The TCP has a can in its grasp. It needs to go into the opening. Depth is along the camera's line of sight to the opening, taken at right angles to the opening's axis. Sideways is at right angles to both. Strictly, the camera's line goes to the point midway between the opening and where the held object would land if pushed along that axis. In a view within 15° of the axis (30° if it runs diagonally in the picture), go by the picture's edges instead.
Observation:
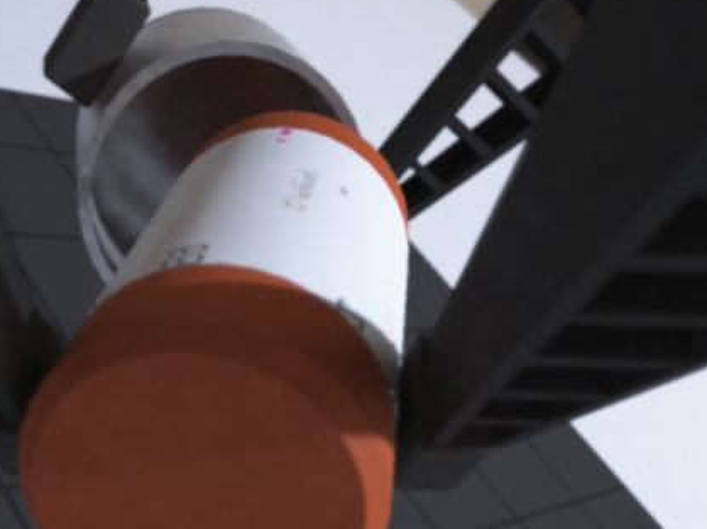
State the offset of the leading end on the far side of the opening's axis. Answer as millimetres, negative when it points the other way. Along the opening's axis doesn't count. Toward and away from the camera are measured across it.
6.6

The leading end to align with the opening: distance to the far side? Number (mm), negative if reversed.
-6.6

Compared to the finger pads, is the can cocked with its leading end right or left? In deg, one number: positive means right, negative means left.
8

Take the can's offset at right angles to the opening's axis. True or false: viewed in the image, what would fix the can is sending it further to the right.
False

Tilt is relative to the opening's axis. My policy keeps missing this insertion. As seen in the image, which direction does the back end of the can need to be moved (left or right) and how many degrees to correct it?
Right, 16 degrees

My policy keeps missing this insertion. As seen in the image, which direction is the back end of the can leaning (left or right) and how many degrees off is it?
Left, 16 degrees

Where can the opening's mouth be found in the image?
[225, 203]

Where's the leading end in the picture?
[287, 234]

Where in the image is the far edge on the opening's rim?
[279, 312]

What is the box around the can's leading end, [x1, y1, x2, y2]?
[185, 123, 393, 331]

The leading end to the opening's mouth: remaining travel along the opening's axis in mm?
6.0 mm

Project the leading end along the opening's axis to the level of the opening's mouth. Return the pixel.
[280, 220]

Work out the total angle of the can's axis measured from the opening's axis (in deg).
18
